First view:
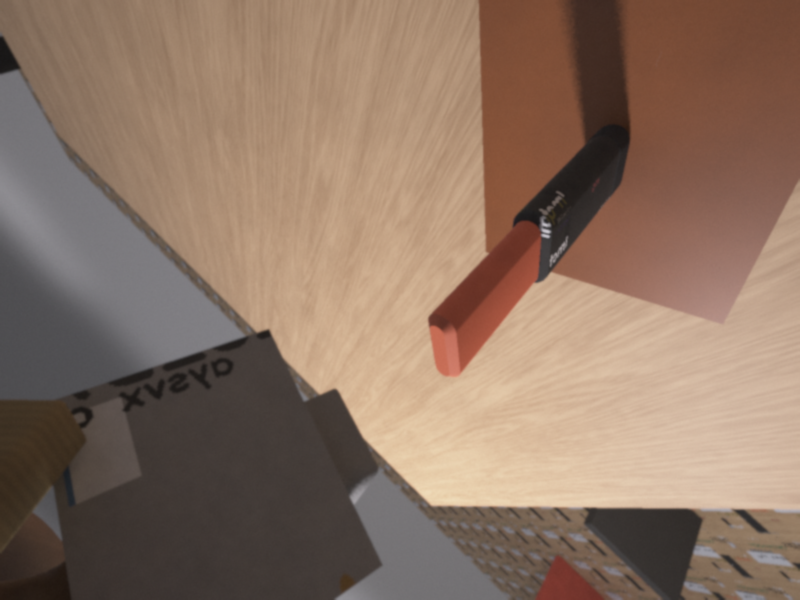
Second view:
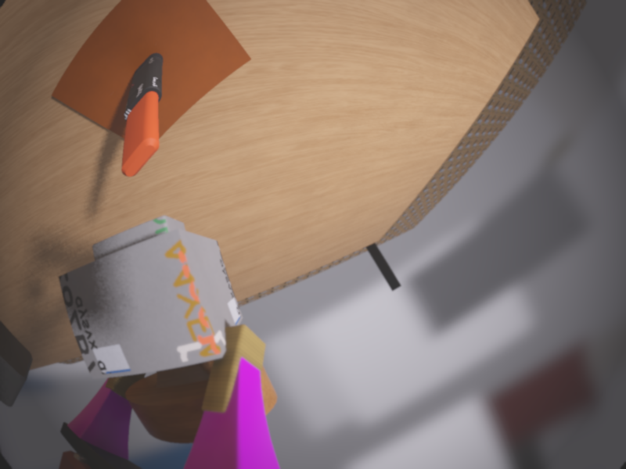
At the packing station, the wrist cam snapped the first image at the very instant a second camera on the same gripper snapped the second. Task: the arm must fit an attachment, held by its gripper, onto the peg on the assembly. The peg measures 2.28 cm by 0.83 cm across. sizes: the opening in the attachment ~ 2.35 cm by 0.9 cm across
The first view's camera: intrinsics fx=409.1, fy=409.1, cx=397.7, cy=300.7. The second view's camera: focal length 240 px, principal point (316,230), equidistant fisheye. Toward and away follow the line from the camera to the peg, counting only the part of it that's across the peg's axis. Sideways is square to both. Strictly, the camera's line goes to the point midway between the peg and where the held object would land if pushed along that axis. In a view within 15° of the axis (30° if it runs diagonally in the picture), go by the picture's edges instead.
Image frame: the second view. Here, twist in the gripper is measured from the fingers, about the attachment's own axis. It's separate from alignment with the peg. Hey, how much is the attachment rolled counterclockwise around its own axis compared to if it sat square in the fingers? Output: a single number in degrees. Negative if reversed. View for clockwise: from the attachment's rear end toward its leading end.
-23
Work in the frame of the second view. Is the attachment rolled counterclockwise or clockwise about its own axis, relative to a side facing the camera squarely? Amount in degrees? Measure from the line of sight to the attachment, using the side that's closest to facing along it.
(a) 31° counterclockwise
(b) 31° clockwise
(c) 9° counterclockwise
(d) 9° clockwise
a
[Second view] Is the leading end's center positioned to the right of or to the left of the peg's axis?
left
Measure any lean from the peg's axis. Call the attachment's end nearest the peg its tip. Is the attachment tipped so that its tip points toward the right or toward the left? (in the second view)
Its tip points toward the left.
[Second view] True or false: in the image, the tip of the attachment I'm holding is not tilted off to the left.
False
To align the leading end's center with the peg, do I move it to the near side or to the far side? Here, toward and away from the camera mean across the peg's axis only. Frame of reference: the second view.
near side
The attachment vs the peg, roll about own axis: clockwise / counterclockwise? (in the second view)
clockwise
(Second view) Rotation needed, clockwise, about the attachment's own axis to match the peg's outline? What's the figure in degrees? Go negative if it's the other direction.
-23
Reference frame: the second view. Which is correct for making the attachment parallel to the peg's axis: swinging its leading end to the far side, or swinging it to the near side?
far side
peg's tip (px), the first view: (439,352)
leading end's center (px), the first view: (345,452)
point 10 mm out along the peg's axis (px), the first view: (415,380)
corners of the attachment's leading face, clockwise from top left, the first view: (336,385), (380,469), (352,507), (320,441)
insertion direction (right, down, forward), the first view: [0.63, -0.60, 0.50]
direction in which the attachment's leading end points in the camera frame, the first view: [0.83, -0.29, 0.48]
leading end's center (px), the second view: (137,233)
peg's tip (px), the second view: (139,161)
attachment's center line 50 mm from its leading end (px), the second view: (186,376)
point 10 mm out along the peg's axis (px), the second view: (139,178)
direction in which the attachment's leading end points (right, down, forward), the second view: [-0.31, -0.95, 0.06]
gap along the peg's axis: 3.36 cm
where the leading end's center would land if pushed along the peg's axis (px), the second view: (133,166)
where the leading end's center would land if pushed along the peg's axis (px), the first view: (440,344)
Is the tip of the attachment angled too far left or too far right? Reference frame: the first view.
Too far right
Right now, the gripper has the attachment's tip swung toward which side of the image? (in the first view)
Right
